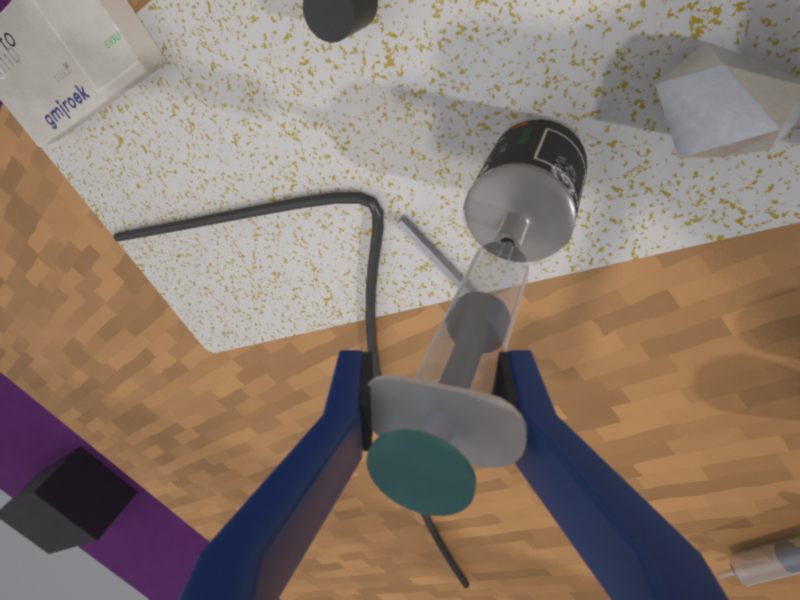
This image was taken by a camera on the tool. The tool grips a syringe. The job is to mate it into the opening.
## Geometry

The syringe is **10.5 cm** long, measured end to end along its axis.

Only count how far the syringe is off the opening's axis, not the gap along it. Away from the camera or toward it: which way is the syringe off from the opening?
toward

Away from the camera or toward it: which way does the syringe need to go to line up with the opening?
away

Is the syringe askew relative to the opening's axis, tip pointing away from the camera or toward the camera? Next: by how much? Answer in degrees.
away, 6 degrees

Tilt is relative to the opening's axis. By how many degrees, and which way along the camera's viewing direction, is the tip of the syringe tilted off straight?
6° away from the camera

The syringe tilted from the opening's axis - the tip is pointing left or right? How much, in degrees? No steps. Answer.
0 degrees
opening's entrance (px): (506, 244)
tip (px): (508, 245)
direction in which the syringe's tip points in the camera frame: [0.33, -0.51, 0.80]
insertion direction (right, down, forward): [0.35, -0.59, 0.73]
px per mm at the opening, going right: 2.8
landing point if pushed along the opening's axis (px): (509, 241)
